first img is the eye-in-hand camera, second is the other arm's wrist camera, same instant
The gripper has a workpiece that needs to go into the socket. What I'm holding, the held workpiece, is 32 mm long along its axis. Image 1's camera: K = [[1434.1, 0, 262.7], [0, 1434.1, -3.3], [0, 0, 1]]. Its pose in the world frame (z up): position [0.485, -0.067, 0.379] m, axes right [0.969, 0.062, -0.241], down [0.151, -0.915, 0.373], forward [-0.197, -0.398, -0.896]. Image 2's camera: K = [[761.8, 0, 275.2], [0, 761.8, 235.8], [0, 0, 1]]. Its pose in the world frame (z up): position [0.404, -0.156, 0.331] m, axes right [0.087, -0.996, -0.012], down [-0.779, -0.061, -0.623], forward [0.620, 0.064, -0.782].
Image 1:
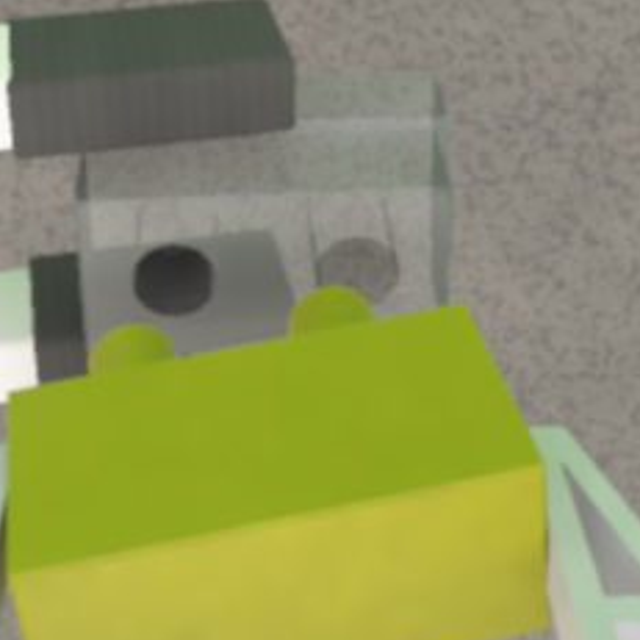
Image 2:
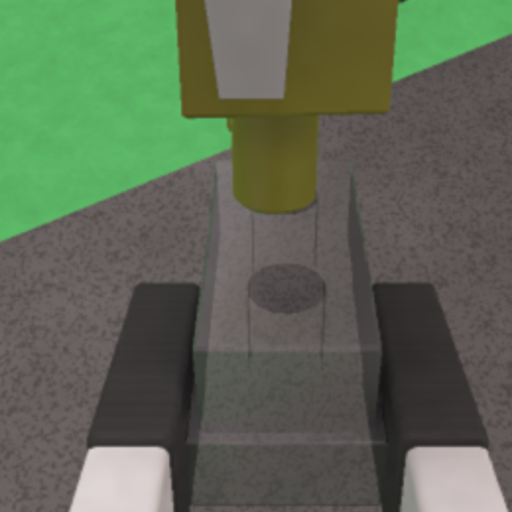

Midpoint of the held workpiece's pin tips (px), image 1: [231, 337]
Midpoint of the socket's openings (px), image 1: [265, 277]
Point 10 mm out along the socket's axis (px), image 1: [269, 337]
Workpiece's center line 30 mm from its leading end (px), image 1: [288, 582]
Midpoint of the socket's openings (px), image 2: [285, 238]
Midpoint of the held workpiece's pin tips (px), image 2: [267, 161]
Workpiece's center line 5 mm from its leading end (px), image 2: [267, 116]
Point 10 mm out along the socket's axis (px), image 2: [286, 165]
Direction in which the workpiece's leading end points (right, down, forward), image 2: [-0.01, 0.88, 0.47]
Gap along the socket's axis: 12.6 mm
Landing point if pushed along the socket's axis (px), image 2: [267, 256]
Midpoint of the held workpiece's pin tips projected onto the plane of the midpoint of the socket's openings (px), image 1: [229, 260]

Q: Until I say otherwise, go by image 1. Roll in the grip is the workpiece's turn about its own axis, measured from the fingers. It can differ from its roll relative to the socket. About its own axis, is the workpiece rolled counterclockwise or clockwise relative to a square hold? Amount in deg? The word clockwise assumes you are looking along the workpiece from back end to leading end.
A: Counterclockwise, 5°

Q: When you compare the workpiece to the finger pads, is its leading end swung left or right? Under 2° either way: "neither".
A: Left

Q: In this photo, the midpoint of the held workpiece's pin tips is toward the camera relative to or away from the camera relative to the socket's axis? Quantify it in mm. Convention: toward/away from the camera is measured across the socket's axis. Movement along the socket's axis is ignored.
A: Toward, 2.1 mm

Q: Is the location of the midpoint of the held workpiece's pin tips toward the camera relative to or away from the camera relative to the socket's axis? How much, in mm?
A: Toward, 2.1 mm

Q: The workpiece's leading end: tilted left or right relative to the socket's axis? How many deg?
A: Left, 7°

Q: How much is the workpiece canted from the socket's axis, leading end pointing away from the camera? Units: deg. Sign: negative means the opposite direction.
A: 0

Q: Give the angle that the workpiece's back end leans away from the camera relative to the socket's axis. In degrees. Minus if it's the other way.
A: 0

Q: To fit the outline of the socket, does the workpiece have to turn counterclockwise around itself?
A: No

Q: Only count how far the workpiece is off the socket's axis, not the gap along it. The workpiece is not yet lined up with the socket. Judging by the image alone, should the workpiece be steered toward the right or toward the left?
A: Toward the right

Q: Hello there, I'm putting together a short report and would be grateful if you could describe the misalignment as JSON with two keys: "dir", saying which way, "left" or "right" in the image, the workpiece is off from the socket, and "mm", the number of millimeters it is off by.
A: {"dir": "left", "mm": 3.6}
